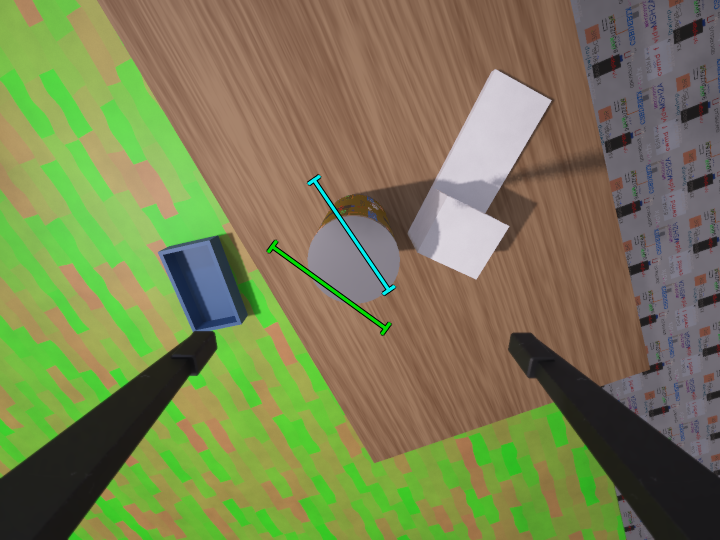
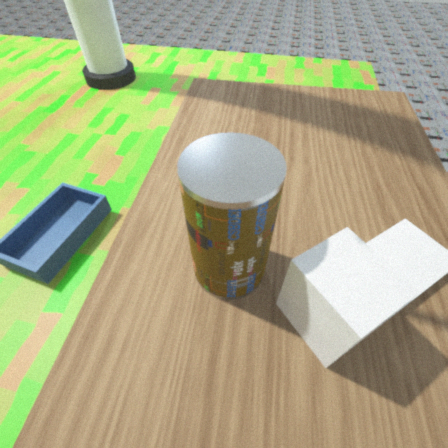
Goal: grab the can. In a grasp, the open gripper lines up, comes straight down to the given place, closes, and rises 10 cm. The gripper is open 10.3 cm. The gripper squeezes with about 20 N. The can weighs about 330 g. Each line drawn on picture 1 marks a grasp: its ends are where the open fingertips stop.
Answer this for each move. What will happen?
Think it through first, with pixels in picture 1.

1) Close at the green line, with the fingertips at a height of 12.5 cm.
Open fingertips: (272, 246) and (385, 328)
Way in: clear.
Between the pads: nothing. They close 0.3 cm short of it.
Answer: The fingers miss it, and close on air.
